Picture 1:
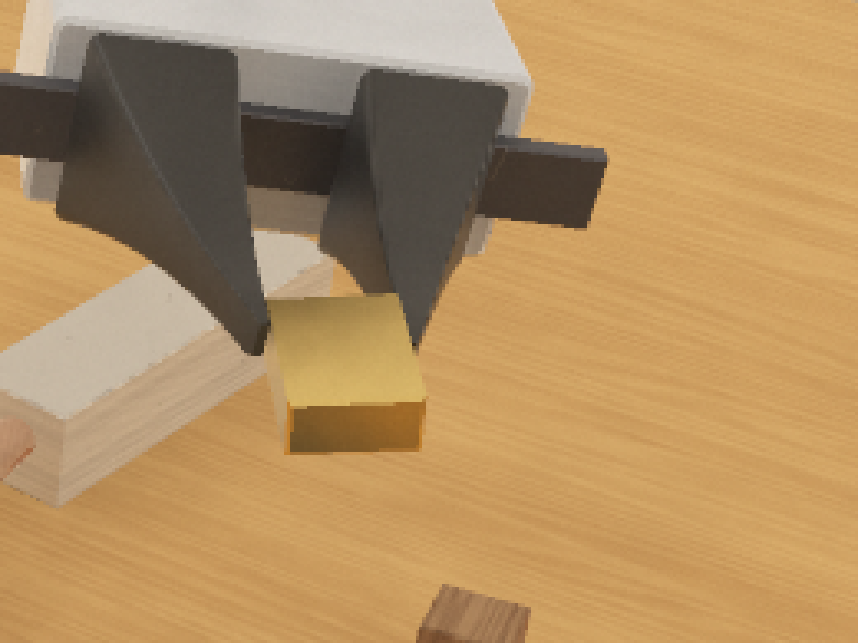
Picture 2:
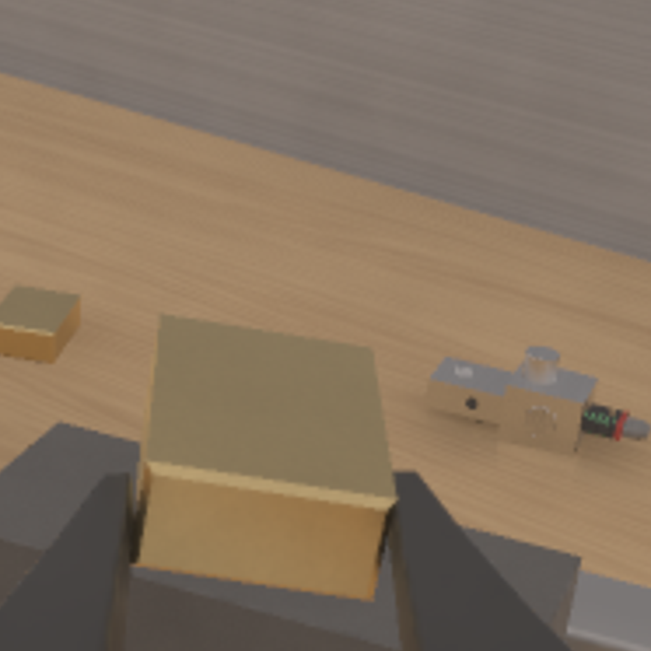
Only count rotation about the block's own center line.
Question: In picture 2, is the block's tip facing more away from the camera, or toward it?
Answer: Away

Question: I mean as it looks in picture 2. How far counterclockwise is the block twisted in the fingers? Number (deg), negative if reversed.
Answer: -10.7

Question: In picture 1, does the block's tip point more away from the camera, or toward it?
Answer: Toward

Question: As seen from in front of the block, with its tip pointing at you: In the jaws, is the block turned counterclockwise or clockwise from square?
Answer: Counterclockwise

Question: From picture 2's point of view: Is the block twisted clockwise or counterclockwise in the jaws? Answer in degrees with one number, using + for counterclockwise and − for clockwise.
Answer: -10.7
